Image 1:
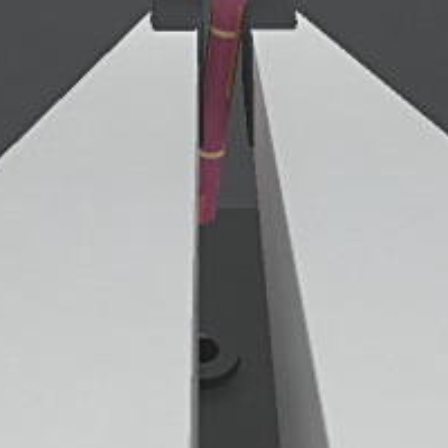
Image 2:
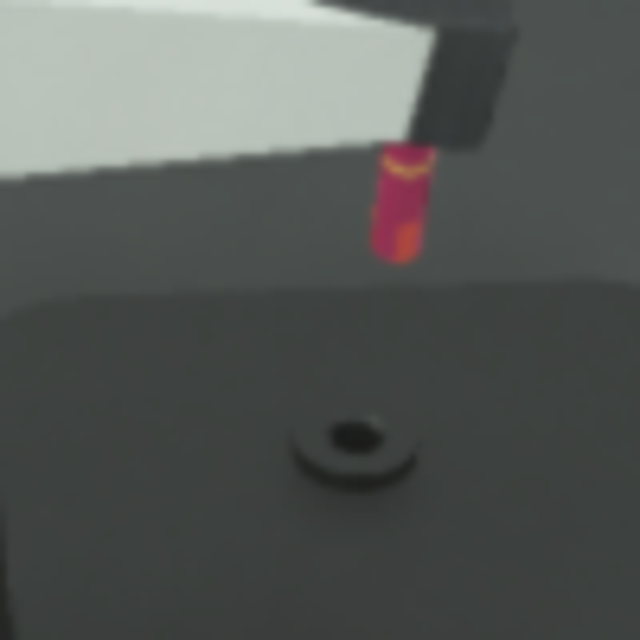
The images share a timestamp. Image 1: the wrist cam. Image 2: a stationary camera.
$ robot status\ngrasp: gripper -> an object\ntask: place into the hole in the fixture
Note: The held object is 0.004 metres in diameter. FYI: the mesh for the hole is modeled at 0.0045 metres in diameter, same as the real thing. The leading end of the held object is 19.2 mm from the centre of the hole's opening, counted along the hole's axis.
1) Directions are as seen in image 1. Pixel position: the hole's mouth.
(201, 348)
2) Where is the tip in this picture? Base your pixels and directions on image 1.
(198, 216)
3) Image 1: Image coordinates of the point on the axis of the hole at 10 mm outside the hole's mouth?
(200, 286)
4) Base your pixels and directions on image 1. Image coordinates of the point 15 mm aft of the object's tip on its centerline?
(213, 115)
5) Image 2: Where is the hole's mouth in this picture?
(355, 434)
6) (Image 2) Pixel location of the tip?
(395, 247)
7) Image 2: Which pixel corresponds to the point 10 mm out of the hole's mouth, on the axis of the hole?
(363, 339)
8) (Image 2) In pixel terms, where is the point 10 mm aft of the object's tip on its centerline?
(407, 158)
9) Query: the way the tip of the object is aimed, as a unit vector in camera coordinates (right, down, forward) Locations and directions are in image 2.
[-0.12, 0.69, 0.71]
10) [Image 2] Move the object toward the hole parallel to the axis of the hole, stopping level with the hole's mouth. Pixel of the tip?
(380, 432)
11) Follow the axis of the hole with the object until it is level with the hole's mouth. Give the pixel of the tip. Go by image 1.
(200, 336)
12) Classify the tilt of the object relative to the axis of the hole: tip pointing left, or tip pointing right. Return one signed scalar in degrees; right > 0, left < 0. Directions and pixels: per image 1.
-8
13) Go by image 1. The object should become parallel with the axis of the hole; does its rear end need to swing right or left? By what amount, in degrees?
8° left
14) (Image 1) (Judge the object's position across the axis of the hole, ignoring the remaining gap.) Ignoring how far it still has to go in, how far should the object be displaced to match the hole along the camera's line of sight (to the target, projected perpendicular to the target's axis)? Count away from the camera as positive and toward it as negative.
-2.1 mm
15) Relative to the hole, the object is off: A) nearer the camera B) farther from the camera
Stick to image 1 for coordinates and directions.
B
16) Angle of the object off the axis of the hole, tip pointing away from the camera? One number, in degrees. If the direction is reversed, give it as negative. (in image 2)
7
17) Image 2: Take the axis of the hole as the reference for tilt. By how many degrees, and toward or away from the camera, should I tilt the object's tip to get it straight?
7 degrees, toward the camera.
